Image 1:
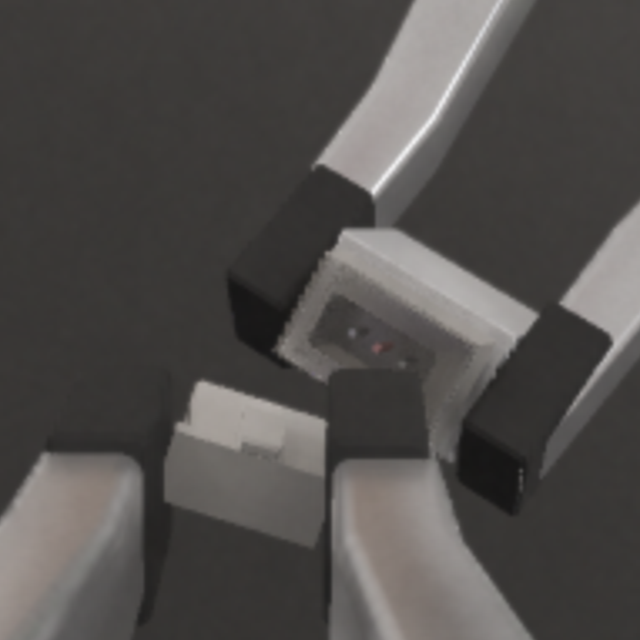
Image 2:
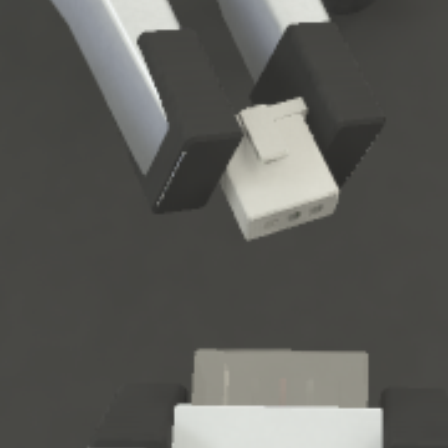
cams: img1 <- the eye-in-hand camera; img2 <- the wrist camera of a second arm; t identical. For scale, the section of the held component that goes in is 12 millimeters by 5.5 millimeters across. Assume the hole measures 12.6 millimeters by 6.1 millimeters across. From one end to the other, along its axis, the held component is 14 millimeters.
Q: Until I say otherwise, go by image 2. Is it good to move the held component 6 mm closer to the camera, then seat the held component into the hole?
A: No. Swing the held component's rear end 24° right and 4° closer to the camera, pivoting on its leading end. Turn it 8° clockwise, as seen from its rear end. Then make that move, and push it straight in.

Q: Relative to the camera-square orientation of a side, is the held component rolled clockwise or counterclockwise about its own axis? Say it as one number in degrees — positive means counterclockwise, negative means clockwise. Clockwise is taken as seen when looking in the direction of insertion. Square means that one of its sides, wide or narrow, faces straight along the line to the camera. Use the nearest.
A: 17

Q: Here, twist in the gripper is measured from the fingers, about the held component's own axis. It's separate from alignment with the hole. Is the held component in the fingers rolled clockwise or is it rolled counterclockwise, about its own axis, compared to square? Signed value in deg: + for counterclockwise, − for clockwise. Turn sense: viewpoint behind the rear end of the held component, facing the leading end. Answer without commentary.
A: -18

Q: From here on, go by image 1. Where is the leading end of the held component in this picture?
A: [253, 427]

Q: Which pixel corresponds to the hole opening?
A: [371, 349]

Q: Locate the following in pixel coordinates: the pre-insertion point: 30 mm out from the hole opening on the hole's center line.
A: [247, 373]

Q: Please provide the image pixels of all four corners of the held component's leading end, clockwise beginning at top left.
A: [198, 378], [328, 420], [309, 476], [179, 435]

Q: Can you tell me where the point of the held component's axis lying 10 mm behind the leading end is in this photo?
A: [247, 470]

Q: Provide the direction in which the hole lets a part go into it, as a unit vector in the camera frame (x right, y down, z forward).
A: [0.38, 0.02, 0.93]

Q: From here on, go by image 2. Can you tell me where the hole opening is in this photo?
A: [283, 366]

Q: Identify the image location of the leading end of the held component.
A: [293, 216]

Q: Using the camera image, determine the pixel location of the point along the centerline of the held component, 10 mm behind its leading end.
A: [262, 151]

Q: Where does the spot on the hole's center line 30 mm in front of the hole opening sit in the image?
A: [292, 127]

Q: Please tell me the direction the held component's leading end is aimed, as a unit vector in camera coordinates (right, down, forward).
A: [0.40, 0.82, -0.41]

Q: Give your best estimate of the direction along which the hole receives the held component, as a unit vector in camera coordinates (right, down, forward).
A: [-0.02, 0.91, -0.40]

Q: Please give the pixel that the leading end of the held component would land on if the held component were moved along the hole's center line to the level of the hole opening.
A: [287, 384]

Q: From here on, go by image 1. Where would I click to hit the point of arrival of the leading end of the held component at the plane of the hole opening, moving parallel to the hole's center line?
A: [340, 404]
